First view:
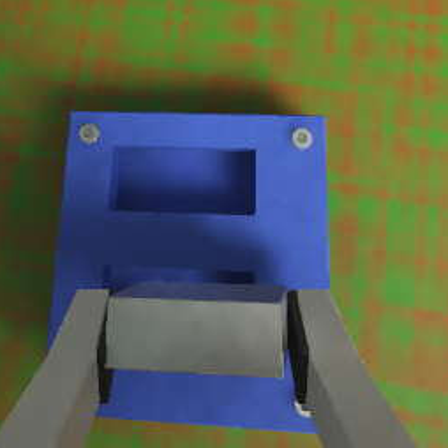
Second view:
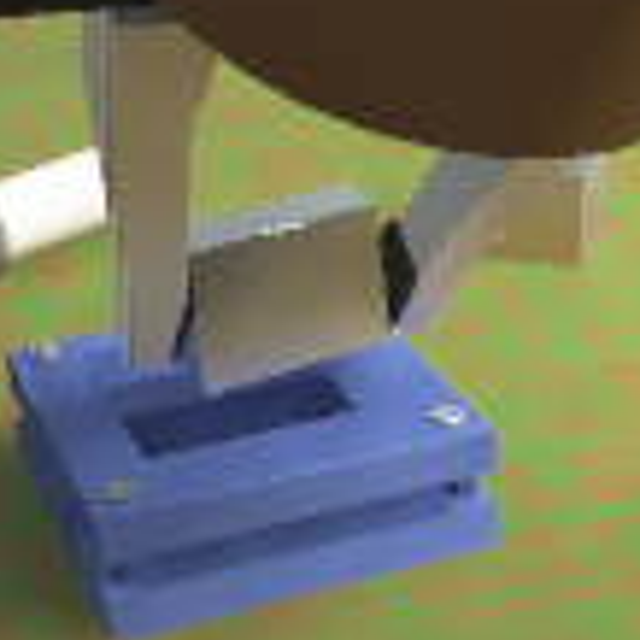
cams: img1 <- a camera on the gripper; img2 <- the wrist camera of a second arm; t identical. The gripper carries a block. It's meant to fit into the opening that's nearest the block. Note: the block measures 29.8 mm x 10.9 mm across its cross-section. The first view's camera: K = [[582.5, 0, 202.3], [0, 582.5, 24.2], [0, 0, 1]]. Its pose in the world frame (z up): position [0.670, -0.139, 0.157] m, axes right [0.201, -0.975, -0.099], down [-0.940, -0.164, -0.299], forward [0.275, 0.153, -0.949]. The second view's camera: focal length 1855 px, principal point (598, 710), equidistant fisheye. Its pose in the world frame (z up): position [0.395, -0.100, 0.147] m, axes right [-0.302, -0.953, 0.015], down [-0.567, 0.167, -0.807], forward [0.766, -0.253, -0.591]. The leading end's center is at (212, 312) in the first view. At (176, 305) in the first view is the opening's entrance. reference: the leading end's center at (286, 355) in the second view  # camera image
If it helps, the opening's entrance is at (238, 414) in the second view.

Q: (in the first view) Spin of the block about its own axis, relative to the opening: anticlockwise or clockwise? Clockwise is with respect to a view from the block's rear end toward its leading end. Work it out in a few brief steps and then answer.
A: Across its leading end, its midline runs from (141, 309) to (287, 315)
Matched to the opening, that would run from (141, 307) to (287, 317)
So it's rolled about 2° anticlockwise
Final answer: Anticlockwise

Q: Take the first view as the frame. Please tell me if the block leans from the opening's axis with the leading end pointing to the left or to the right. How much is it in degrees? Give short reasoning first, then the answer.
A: Leading end at (212, 312)
20 mm back along its center line: (194, 332)
If it were straight, that would be at (203, 332)
The difference has a component of 8.5 px to the left
At about 5.86 px/mm, that's 8.5 / 5.86 = 1.5 mm
Its rear end leans asin(1.5 / 20) = 4° that way, so its leading end points to the right
Final answer: Right, 4°

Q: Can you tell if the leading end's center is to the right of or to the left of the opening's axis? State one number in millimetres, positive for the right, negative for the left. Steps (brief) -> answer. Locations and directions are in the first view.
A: Leading end at (212, 312), opening at (176, 305)
Gap along the axis ≈ 7.9 mm
Pushed straight in, it lands at (215, 306)
Its miss has a component of 39.0 px to the right
Scale that way ≈ 4.61 px/mm
Offset = 39.0 / 4.61 = 8.5 mm
Final answer: 8.5
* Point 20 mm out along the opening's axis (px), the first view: (161, 322)
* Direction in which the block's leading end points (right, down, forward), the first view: [0.17, 0.29, 0.94]
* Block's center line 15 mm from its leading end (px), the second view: (273, 265)
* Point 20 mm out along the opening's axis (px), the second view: (227, 292)
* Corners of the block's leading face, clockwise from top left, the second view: (183, 369), (363, 315), (391, 341), (205, 397)
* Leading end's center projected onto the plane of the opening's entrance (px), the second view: (290, 401)
